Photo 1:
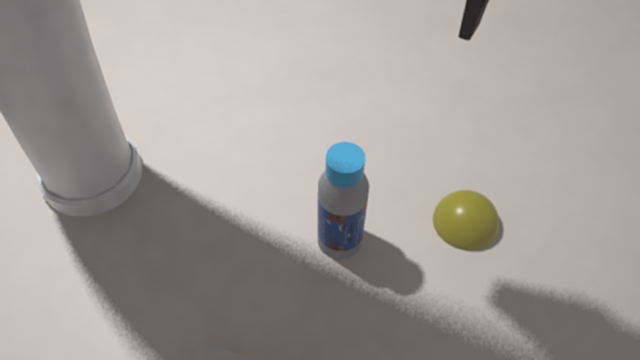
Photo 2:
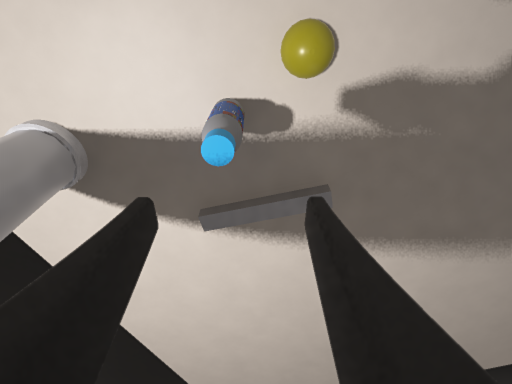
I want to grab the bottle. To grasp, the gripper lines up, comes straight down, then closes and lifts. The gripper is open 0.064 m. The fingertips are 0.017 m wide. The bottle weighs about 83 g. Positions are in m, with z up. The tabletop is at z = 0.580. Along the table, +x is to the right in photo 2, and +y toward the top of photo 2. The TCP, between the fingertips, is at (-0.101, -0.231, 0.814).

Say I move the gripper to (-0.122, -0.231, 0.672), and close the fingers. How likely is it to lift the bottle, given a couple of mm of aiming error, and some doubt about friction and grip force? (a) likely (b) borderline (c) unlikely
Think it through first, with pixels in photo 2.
Open fingertips: (181, 119) and (254, 119)
Their height above the table: 0.092 m
Way in: clear.
The fingers overlap it by 0.023 m from their tips.
They meet a corner or a slope.
That's too steep for friction to hold.
Answer: c

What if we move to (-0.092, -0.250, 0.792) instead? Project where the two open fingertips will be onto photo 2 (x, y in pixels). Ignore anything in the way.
(192, 217) and (312, 217)

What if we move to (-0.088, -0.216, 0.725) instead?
(210, 120) and (304, 119)
